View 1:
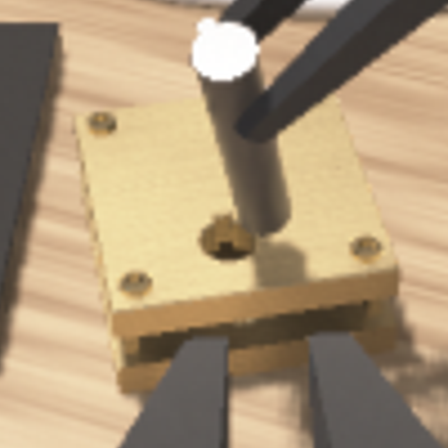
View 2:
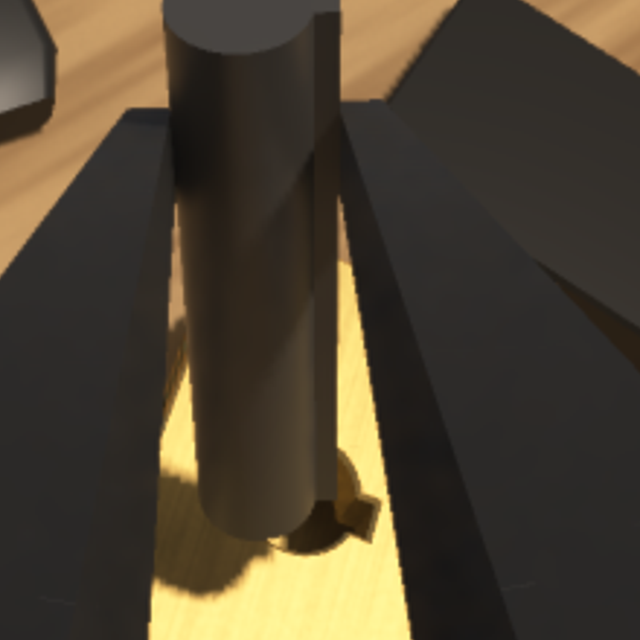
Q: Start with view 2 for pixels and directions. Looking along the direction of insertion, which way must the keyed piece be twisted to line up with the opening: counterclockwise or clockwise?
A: clockwise
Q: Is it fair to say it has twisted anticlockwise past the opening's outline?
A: Yes
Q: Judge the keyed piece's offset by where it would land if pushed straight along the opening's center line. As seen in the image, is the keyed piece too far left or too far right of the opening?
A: Too far left
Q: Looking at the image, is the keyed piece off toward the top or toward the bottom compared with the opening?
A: It's off toward the bottom of the image.
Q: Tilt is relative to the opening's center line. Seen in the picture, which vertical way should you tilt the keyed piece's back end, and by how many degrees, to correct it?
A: Down, 15°
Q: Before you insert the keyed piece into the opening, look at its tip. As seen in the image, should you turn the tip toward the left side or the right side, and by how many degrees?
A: The left side, 14 degrees
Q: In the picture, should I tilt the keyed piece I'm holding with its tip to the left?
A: Yes
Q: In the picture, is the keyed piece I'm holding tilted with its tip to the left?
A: No
